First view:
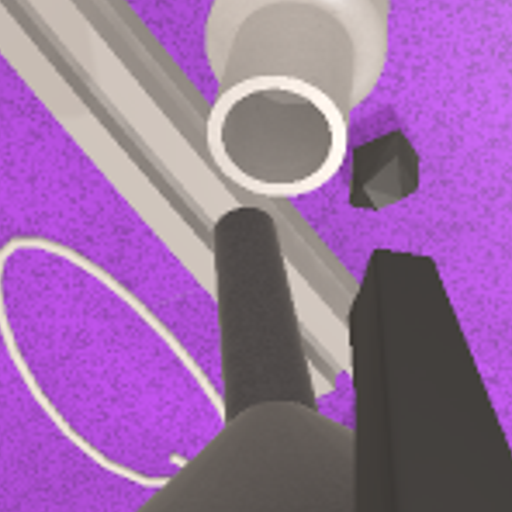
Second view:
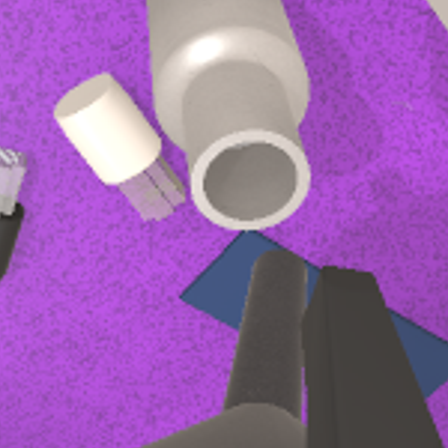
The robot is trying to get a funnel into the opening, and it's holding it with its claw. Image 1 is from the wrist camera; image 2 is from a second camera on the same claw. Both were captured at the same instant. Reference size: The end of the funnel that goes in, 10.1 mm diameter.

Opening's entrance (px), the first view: [276, 137]
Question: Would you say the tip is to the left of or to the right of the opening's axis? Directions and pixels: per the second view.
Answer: Right
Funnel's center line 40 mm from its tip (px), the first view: [279, 468]
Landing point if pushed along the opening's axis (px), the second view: [259, 182]
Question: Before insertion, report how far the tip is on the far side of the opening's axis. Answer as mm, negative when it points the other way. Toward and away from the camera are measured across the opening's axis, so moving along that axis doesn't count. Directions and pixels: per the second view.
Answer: 1
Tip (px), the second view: [280, 271]
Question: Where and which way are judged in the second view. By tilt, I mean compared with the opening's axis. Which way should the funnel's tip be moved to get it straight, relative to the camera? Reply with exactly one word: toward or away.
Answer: toward
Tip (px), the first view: [244, 232]
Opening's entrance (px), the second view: [250, 181]
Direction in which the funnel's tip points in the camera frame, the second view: [0.10, -0.32, 0.94]
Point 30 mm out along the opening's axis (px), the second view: [274, 293]
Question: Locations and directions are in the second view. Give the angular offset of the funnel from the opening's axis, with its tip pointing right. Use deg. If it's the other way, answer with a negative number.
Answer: 11
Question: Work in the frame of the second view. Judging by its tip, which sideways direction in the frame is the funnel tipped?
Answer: Right
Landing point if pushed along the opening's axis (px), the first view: [266, 135]
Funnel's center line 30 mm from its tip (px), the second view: [263, 405]
